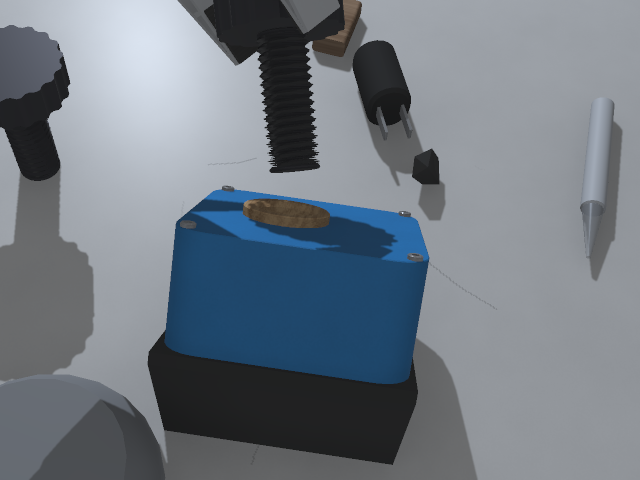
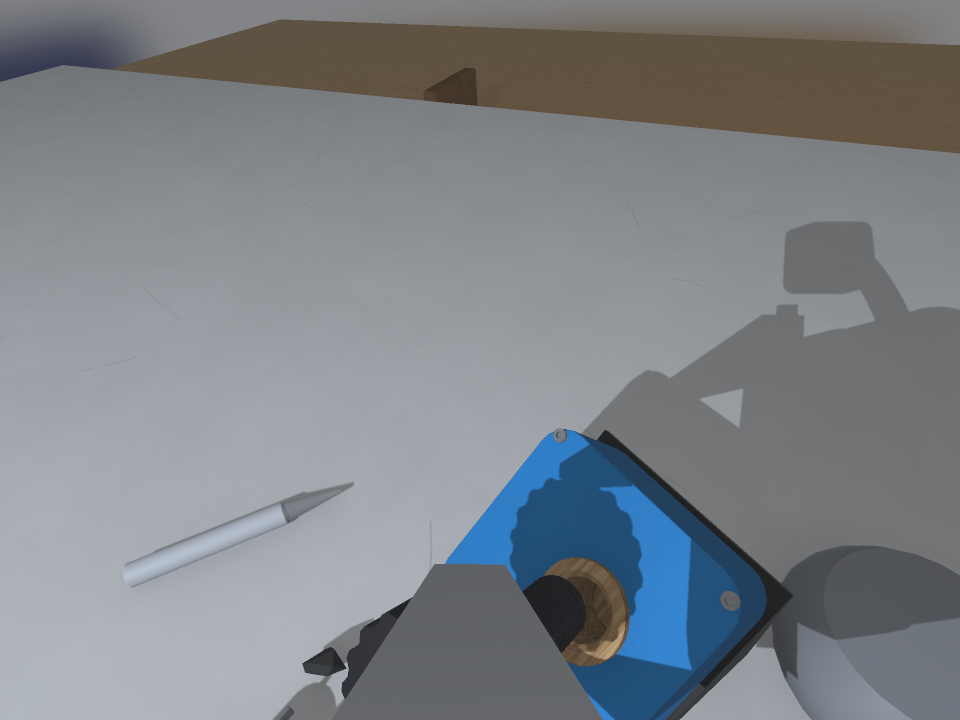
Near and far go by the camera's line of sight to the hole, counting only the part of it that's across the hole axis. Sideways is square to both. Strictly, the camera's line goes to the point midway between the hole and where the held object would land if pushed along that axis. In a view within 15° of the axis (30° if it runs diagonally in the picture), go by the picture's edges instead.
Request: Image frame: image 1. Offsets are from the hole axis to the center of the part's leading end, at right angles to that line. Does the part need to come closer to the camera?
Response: No.
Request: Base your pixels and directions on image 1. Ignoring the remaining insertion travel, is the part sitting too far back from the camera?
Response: No.
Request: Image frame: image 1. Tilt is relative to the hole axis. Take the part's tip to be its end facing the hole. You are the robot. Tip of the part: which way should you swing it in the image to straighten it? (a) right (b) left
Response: b
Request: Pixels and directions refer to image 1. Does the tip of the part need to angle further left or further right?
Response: Further left
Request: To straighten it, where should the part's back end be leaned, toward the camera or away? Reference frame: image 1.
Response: It should be leaned toward the camera.
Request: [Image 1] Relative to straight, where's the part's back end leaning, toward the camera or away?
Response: It's leaning away from the camera.
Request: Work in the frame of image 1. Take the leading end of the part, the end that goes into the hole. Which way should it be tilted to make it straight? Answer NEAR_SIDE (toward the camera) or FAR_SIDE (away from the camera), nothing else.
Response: FAR_SIDE
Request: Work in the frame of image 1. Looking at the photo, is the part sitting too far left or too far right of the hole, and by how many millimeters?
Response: Too far right, 1 mm
